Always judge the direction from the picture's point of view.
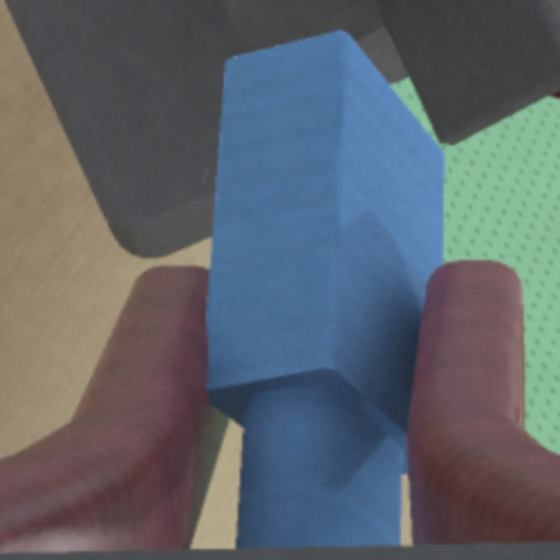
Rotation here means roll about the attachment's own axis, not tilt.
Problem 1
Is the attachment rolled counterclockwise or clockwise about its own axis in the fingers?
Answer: Counterclockwise
